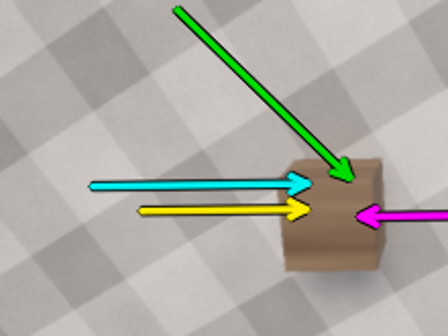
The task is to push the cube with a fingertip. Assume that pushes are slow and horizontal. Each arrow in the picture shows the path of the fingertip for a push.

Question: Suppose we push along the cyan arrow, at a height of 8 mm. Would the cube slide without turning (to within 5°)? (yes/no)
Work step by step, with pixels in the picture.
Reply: The push goes from (92, 186) to (306, 183).
In the picture, it goes mostly right.
The center of mass is at (334, 213).
The push's line passes above the center of mass.
Pushing right, above the center of mass, turns it clockwise.
Answer: no
